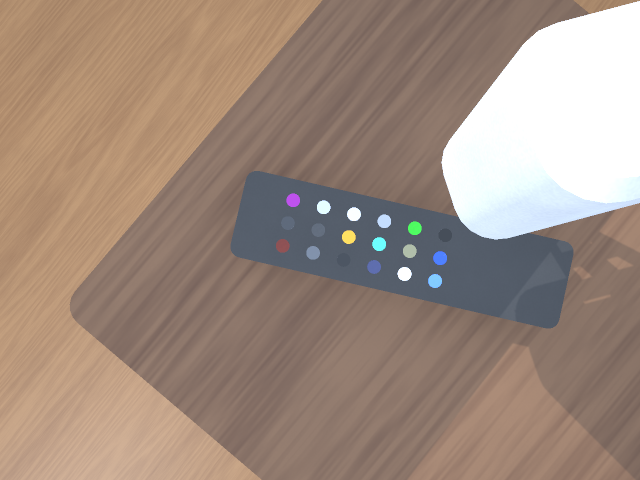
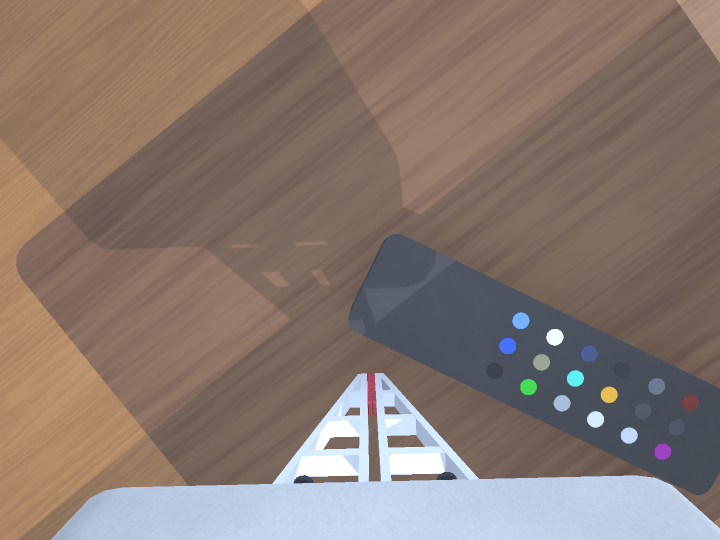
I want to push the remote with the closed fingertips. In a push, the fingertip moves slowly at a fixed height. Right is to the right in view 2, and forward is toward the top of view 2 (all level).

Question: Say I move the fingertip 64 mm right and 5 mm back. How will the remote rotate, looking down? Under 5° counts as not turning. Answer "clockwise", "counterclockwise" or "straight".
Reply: straight
